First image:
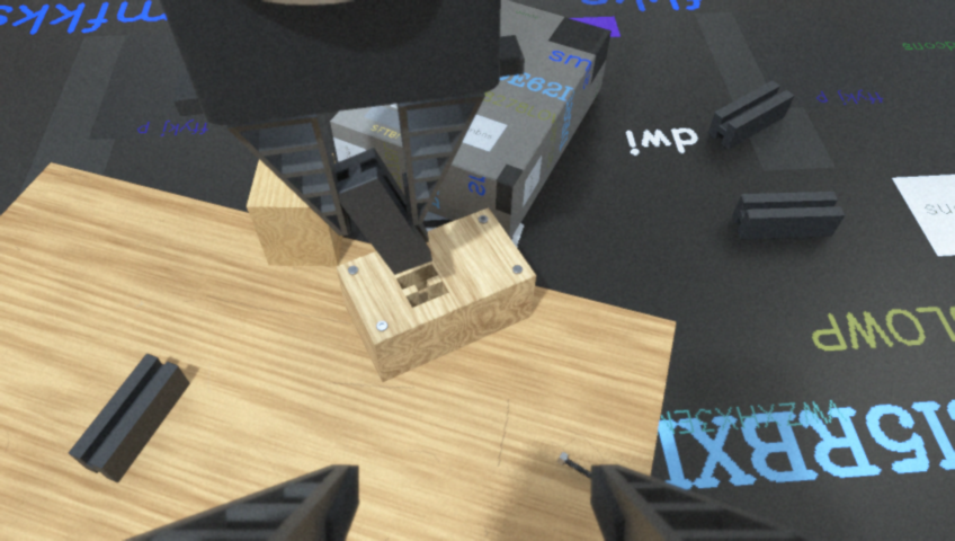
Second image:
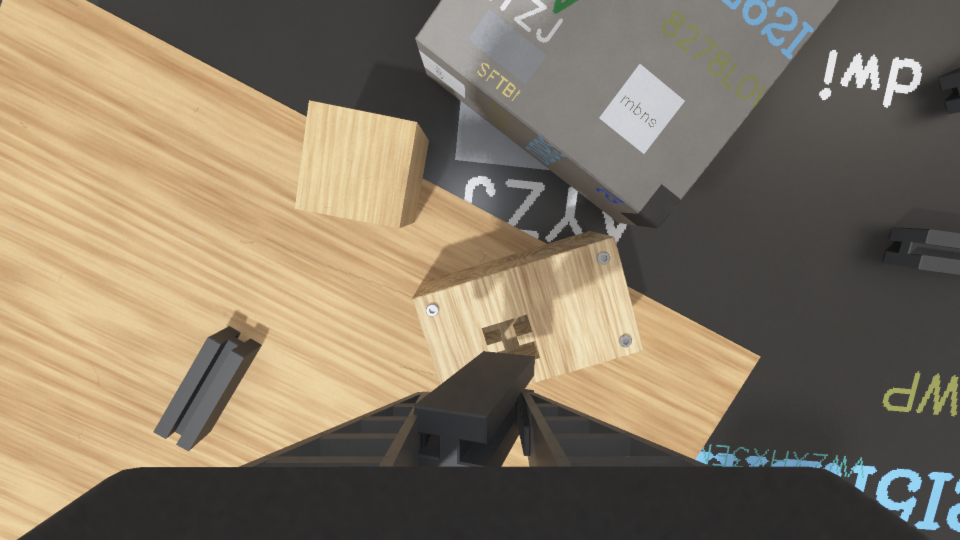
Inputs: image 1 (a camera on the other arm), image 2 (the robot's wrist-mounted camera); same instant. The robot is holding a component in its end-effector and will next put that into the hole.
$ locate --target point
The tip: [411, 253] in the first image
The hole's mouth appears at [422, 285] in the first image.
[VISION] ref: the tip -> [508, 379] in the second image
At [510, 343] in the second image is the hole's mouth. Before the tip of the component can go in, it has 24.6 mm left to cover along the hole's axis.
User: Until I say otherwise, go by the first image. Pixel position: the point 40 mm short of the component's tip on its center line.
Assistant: [361, 180]
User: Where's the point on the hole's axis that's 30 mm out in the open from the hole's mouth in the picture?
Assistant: [417, 237]
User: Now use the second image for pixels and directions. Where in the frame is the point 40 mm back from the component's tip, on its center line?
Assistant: [457, 438]
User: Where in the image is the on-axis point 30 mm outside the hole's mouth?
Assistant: [521, 377]
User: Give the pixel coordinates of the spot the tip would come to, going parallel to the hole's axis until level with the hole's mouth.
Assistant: [502, 350]
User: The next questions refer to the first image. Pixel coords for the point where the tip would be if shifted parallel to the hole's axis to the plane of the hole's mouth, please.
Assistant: [415, 291]
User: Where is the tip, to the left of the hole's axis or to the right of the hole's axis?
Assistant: left
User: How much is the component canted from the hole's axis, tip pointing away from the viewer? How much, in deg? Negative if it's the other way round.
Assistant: -3
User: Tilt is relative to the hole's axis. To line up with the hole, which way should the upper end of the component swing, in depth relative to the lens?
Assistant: Toward the lens
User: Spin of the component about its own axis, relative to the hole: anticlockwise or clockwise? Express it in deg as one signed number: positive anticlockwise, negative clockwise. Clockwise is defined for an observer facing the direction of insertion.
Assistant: -17
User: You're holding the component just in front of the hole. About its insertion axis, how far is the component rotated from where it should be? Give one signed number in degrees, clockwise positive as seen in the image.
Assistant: +17°
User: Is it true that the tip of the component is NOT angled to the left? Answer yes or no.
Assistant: yes
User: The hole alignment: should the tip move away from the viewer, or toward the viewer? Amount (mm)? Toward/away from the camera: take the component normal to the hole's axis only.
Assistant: away, 2.8 mm
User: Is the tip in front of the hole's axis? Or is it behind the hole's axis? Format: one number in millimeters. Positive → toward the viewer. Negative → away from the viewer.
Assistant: 2.8
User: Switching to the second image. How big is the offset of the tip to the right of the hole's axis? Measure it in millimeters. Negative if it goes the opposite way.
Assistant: -3.6
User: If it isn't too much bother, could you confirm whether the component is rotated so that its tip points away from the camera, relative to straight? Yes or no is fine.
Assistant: Yes
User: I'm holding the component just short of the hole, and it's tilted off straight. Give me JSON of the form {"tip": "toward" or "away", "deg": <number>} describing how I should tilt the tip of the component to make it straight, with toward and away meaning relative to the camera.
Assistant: {"tip": "toward", "deg": 10}
